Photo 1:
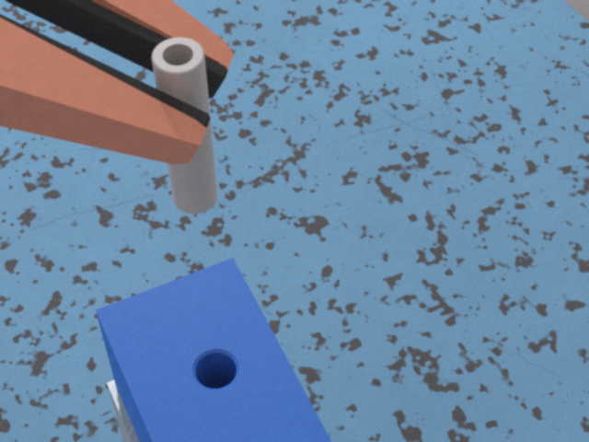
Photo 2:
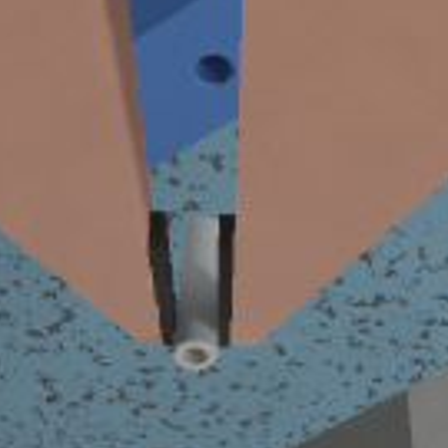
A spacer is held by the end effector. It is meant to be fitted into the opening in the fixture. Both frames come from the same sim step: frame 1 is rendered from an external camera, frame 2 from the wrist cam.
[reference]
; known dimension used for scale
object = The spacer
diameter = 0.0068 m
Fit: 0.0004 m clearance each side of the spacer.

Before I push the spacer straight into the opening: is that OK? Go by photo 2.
Yes. It's lined up and straight, so slide it straight in.
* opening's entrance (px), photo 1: (215,369)
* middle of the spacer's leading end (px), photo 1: (195,196)
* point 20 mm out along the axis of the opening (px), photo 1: (208,309)
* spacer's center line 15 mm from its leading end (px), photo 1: (186,128)
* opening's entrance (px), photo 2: (214,71)
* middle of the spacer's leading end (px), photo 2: (203,231)
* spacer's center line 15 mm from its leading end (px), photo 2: (199,292)
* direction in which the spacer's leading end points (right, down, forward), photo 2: [0.05, -0.81, 0.59]
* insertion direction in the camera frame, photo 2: [0.05, -0.81, 0.59]
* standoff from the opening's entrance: 51 mm
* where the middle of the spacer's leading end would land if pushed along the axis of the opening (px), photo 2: (214,71)
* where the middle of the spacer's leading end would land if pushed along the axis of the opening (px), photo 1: (216,369)
